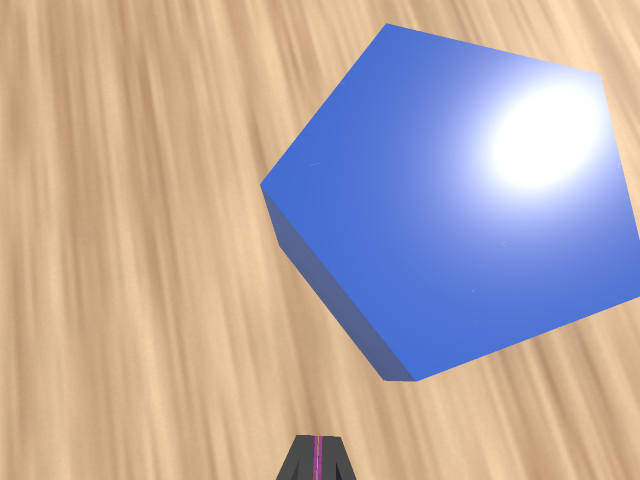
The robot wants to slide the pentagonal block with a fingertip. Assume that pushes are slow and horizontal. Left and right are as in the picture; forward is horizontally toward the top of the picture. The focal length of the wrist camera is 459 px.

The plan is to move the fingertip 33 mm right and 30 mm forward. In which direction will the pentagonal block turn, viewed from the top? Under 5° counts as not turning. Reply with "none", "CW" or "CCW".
CCW
